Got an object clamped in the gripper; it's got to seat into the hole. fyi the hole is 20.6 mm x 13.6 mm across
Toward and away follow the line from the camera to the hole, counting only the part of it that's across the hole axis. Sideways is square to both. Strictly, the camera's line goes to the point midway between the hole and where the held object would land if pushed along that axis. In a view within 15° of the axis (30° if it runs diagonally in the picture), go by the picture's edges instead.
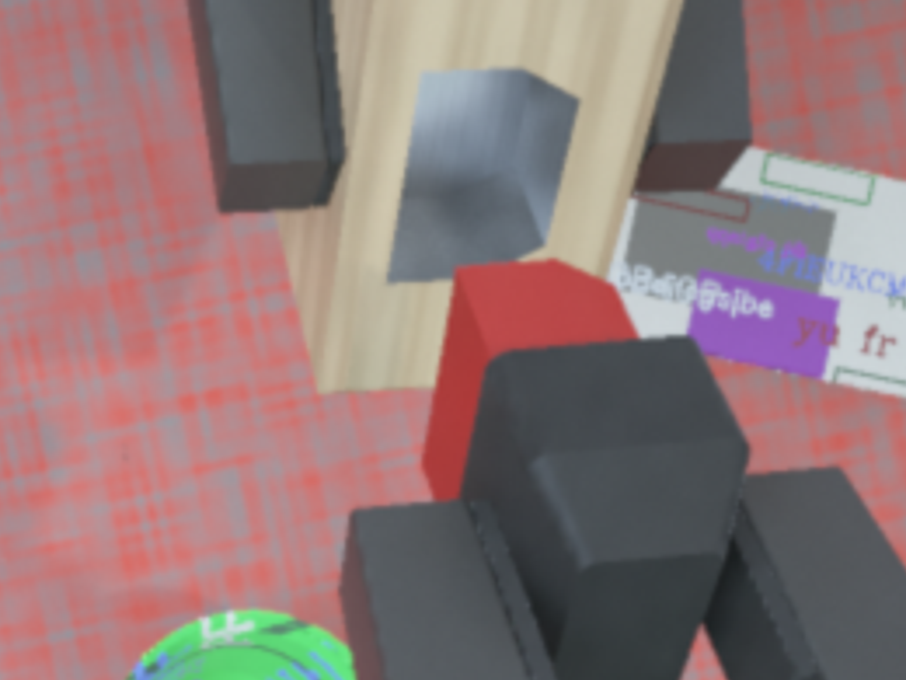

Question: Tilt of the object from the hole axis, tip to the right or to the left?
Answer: left
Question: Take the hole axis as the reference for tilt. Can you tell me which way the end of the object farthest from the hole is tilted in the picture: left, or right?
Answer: Right
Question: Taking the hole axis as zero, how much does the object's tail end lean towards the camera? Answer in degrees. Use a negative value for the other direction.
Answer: -1
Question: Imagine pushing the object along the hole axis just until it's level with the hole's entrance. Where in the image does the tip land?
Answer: (468, 224)
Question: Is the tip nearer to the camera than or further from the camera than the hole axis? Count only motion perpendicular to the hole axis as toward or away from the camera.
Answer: further
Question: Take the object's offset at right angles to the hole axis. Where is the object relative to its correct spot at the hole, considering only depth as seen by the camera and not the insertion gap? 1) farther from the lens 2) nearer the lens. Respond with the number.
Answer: 1
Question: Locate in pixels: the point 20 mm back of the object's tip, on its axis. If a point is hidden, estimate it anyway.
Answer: (586, 533)
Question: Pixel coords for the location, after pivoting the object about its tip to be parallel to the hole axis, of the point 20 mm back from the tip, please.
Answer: (576, 532)
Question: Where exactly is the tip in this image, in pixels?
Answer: (516, 360)
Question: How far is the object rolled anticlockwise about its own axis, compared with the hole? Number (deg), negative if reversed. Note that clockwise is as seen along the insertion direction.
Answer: 1
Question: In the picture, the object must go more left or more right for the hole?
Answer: More right
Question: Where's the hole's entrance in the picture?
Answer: (482, 179)
